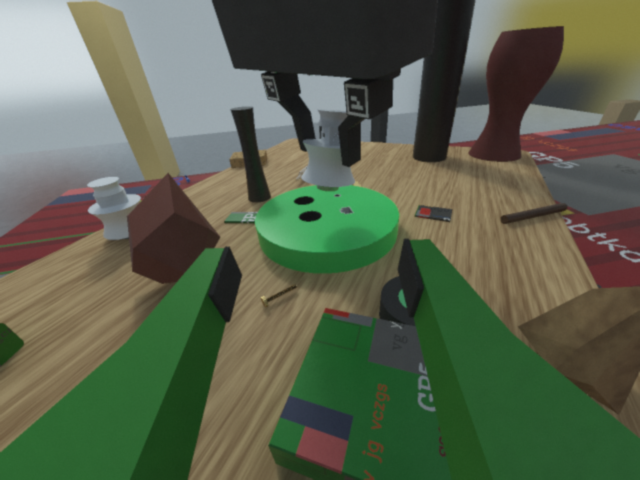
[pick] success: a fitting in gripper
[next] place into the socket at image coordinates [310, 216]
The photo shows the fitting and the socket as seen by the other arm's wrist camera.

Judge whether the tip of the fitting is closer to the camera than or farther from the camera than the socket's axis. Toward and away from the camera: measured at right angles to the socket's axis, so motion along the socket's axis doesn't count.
closer
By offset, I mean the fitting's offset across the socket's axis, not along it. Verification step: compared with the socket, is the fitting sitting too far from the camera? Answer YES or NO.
NO
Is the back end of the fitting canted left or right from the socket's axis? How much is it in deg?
right, 8 degrees
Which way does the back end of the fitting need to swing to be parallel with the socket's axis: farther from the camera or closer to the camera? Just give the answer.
closer
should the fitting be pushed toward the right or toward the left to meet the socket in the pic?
toward the left
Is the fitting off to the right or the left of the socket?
It's off to the right.
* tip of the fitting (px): (327, 188)
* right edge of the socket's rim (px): (320, 215)
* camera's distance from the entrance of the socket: 23.8 cm
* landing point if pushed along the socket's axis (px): (329, 219)
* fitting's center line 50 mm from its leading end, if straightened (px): (324, 118)
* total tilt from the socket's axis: 9 degrees
